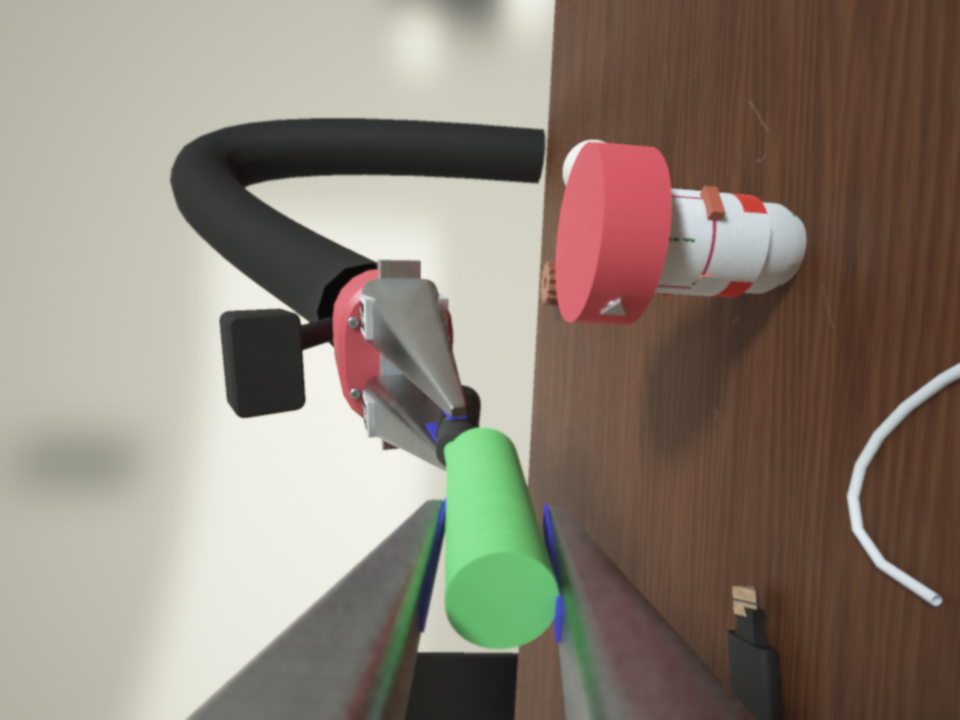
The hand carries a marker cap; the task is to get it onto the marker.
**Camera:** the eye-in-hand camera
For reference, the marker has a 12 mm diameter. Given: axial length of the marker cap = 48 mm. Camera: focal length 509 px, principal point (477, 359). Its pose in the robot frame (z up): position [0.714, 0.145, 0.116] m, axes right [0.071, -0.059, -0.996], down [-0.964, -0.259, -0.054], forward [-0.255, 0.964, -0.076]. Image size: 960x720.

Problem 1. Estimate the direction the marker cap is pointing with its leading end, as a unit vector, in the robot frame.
[-0.01, 1.00, -0.01]
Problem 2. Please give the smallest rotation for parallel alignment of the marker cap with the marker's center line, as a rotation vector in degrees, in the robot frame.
[-4, 0, 0]
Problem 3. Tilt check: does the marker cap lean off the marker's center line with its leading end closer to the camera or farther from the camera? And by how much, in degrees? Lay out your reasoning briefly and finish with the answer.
If it were straight, the marker cap would be seen about 26° from end-on
It's seen about 26° from end-on
Its rear end leans 26 - 26 = 0°
So: 0 degrees
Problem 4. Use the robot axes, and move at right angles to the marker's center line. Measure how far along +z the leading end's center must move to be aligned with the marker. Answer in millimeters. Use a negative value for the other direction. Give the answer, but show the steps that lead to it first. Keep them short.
Move right ≈ -7.3 mm, along [-0.01, -0.08, -1.00]
Move farther from the camera ≈ 6.5 mm, along [-1.00, 0.00, 0.01]
z: -7.3 × -1.0 + 6.5 × 0.01 = 7.4 mm
So: 7.4
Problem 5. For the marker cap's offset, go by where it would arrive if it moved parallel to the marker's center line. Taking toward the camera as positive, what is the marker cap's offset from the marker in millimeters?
6.5 mm
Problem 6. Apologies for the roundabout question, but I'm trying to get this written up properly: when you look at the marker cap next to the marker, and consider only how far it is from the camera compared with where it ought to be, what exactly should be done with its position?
Move it farther from the camera
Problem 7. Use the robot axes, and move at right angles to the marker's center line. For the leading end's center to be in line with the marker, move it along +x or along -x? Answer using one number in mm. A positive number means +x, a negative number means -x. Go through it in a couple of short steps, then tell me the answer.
Move right ≈ -7.3 mm, along [-0.01, -0.08, -1.00]
Move farther from the camera ≈ 6.5 mm, along [-1.00, 0.00, 0.01]
x: -7.3 × -0.01 + 6.5 × -1.0 = -6.4 mm
So: -6.4
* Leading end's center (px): (482, 460)
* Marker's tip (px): (453, 463)
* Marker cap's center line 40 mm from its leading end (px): (497, 566)
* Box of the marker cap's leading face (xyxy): [446, 427, 517, 492]
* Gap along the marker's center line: 10.2 mm
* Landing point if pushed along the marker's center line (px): (482, 443)
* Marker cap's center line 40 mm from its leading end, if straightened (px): (480, 566)
